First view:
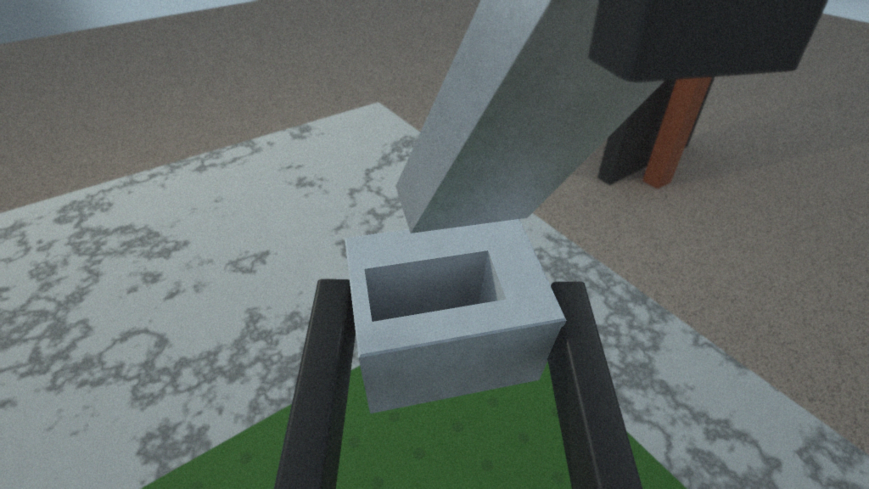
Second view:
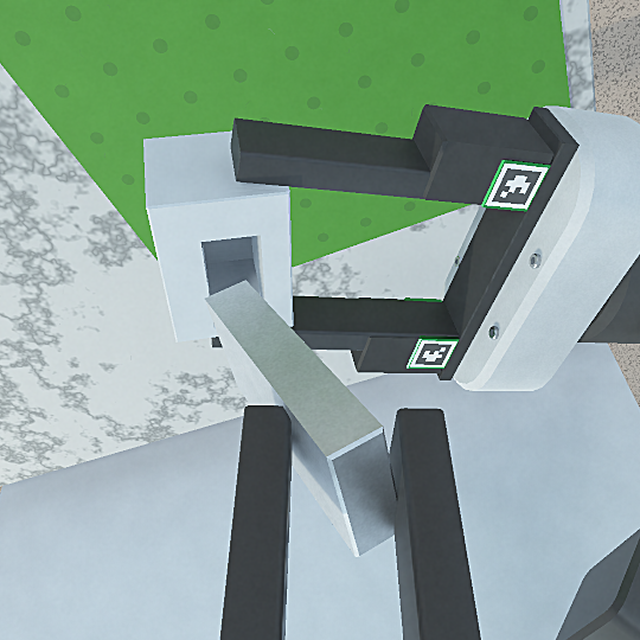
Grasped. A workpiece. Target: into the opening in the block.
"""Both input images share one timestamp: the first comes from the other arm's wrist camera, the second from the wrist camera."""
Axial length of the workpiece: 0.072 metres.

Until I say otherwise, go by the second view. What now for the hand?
Swing the workpiece's tail end 16 degrees left and 14 degrees to the far side, pivoting on its tip. Twist it 9 degrees clockwise, as seen from its tail end. Move the workpiece 6.8 mm to the far side. Then slide it straight in.
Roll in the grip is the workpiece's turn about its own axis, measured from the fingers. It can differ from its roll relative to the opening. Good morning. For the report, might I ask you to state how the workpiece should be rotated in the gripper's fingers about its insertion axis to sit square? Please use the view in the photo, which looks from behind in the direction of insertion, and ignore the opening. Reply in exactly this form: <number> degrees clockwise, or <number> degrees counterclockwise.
15 degrees clockwise
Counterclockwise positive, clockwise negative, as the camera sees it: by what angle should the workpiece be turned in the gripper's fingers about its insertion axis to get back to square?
-15°
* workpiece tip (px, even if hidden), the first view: (463, 204)
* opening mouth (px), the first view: (433, 283)
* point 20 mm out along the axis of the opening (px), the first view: (436, 236)
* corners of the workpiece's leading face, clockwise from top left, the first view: (398, 190), (507, 180), (523, 217), (411, 231)
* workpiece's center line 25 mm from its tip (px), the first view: (511, 137)
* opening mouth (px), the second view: (236, 284)
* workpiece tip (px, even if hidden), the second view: (240, 334)
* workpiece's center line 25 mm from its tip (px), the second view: (276, 378)
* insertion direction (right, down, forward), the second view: [-0.21, -0.72, 0.66]
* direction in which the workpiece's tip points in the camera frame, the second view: [-0.46, -0.46, 0.76]
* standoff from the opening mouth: 28.6 mm
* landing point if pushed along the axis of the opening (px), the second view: (229, 269)
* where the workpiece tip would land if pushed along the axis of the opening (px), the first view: (455, 276)
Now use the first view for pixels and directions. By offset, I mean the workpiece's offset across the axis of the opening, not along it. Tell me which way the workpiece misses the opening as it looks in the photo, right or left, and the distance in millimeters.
Right, 6.0 millimeters
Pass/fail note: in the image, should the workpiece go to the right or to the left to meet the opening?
To the left
